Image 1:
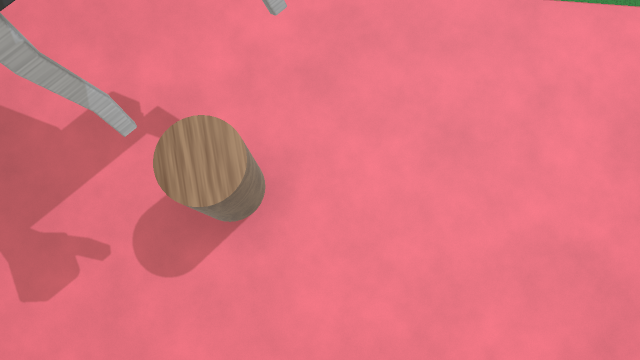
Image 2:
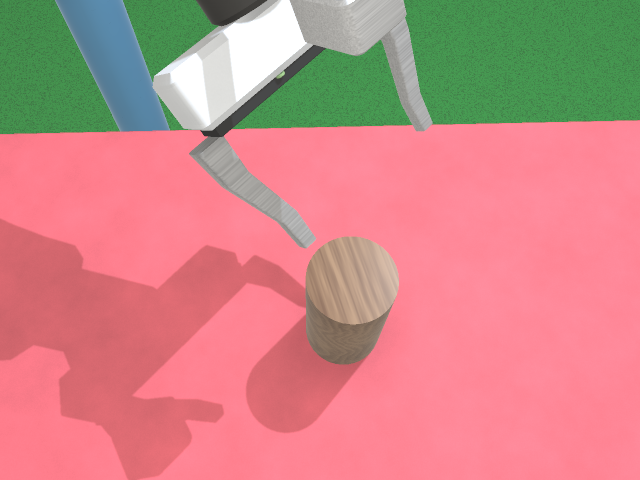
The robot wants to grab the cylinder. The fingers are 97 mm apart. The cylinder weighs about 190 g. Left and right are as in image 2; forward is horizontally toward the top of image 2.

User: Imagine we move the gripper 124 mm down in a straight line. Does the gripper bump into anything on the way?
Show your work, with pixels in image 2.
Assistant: Path of the gripper's tip: [368, 182] to [353, 260]
Height above the table: 164 mm to 39 mm
After 45 mm, a finger hits the cylinder at [308, 265].
Answer: Yes.
